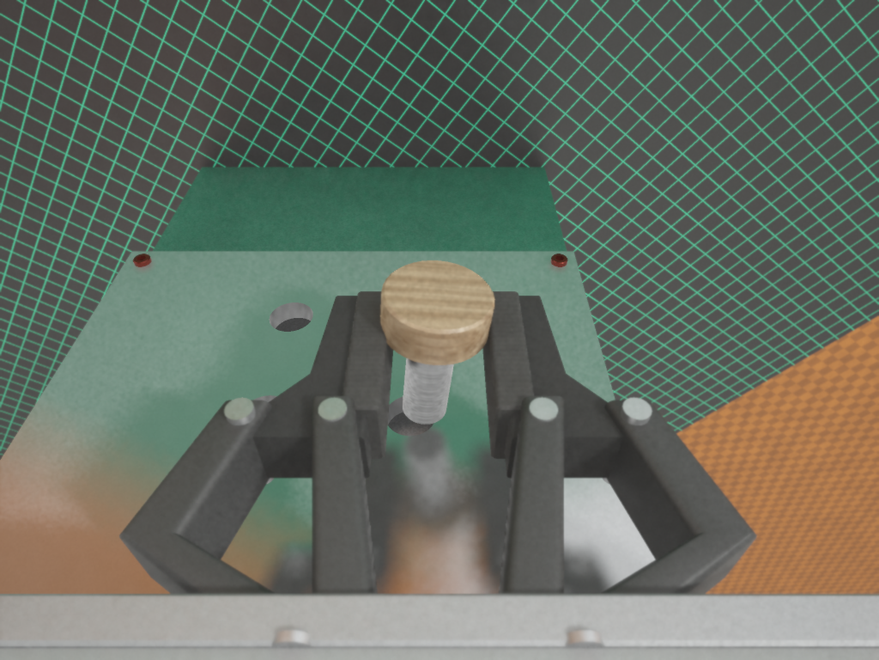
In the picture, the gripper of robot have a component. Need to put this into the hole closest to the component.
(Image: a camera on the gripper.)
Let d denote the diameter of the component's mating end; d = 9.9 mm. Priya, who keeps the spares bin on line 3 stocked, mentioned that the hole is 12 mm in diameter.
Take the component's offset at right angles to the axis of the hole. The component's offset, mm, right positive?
3.2 mm

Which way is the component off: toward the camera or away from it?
Toward the camera, 3.3 mm.

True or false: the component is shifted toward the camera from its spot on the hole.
True

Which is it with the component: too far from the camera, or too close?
Too close to the camera, 3.3 mm.

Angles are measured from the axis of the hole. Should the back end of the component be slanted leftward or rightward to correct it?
It should be slanted leftward.

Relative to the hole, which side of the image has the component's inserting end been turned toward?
Left
